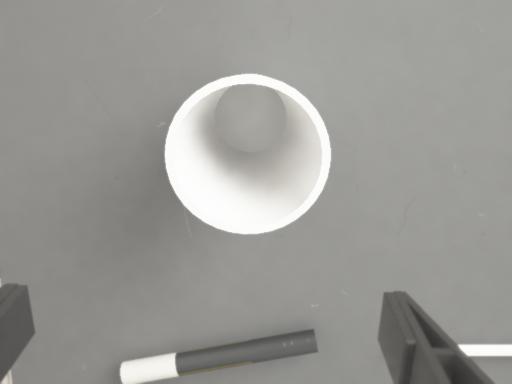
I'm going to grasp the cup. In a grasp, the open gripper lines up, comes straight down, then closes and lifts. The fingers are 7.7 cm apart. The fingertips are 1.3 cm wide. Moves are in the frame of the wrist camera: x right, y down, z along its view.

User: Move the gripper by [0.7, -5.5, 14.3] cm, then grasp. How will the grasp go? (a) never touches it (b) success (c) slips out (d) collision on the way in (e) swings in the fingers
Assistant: b

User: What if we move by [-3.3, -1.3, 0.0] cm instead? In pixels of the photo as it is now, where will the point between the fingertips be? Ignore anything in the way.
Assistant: [56, 255]

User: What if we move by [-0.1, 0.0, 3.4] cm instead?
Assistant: [214, 283]
